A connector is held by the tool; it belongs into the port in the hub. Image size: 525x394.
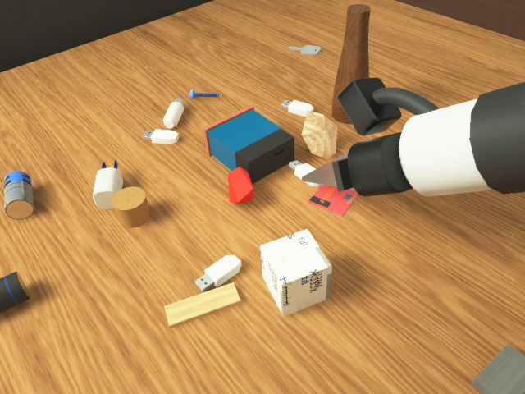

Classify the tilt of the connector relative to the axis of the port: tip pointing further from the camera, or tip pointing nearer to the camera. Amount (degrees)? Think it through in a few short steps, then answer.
Tip at (292, 163)
20 mm back along its center line: (306, 172)
If it were straight, that would be at (306, 172)
The difference has a component of 0.0 px further from the camera
At about 0.56 px/mm, that's 0.0 / 0.56 = 0.0 mm
Its tail end leans asin(0.0 / 20) = 0° that way
Final answer: 0 degrees
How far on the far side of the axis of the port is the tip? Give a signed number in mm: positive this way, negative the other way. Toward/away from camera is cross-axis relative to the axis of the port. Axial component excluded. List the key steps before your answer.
Tip at (292, 163), port at (279, 152)
Gap along the axis ≈ 24.3 mm
Pushed straight in, it lands at (277, 152)
Its miss has a component of 1.7 px nearer to the camera
Scale that way ≈ 0.58 px/mm
Offset = 1.7 / 0.58 = 2.9 mm
Final answer: -2.9
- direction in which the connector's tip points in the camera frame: [-0.63, -0.51, 0.59]
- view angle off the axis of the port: 52 degrees
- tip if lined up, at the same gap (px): (294, 163)
